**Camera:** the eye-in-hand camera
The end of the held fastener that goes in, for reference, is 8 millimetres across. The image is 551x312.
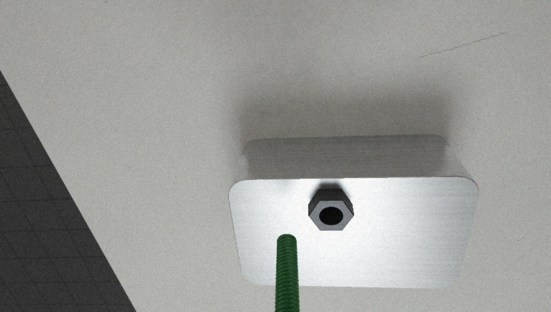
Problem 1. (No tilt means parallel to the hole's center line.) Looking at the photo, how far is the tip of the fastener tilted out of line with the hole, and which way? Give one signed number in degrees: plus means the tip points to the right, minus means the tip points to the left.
-3°
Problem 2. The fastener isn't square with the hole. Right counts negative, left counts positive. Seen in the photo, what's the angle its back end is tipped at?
-3°
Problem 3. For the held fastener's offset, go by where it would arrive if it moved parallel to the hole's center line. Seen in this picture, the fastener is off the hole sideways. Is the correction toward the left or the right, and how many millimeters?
Toward the right, 17.2 mm
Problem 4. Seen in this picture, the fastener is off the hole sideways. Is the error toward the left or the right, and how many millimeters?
Toward the left, 17.2 mm
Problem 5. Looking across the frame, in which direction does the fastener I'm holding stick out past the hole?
To the left.
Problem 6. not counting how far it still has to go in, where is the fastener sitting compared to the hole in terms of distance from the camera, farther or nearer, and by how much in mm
farther, 4.2 mm
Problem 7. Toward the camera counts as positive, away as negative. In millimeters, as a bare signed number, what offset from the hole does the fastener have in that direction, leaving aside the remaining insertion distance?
-4.2
